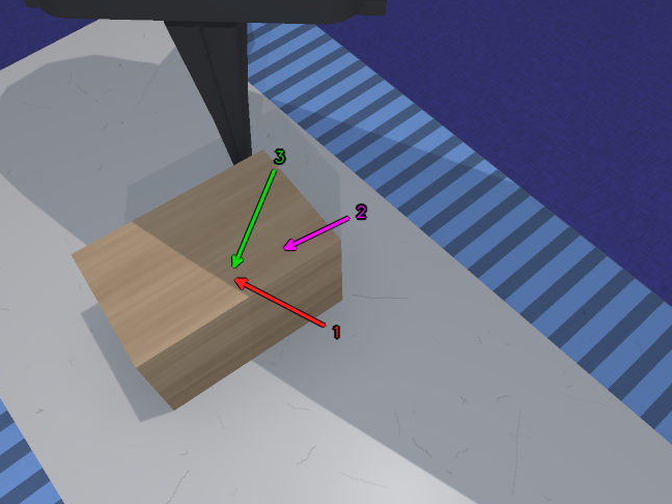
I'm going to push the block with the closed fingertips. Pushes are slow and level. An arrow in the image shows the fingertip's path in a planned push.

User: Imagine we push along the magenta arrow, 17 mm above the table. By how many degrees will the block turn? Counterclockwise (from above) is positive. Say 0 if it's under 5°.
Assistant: 0
